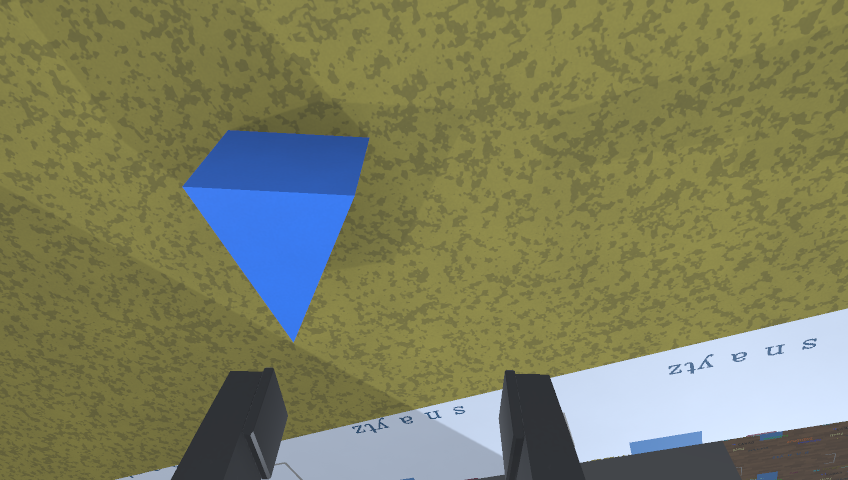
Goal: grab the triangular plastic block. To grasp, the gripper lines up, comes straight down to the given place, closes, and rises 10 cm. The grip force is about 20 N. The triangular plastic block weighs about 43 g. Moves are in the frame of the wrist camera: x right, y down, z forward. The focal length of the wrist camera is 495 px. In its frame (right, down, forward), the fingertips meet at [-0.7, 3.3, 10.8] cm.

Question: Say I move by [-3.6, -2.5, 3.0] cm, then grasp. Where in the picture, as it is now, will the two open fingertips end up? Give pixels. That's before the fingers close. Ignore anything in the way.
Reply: [184, 269] and [355, 270]

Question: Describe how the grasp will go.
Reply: The fingers miss it, and close on air.

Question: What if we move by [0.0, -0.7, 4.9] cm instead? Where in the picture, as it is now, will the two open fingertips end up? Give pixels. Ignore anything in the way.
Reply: [326, 321] and [477, 322]

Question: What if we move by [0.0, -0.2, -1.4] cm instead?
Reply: [261, 400] and [512, 403]

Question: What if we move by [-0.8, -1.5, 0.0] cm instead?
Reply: [244, 325] and [463, 327]

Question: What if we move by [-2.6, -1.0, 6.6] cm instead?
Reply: [261, 304] and [397, 305]
